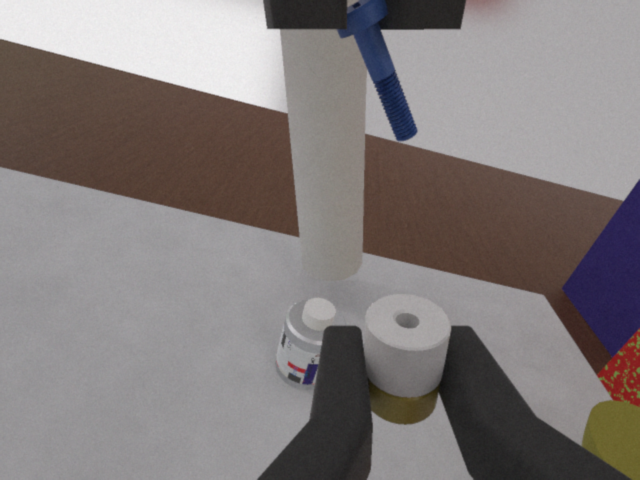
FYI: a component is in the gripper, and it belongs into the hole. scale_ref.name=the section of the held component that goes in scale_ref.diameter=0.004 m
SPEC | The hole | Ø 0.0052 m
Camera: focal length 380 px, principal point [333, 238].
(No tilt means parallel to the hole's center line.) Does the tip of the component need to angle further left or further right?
Further left
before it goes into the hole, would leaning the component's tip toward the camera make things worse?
no
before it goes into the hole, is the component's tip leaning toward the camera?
no
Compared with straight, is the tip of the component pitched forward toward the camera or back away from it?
The tip is pitched back away from the camera.
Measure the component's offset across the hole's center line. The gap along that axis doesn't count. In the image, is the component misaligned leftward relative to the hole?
Yes
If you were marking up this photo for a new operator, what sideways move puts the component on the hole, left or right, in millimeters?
Right, 3.7 mm
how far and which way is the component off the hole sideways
3.7 mm left
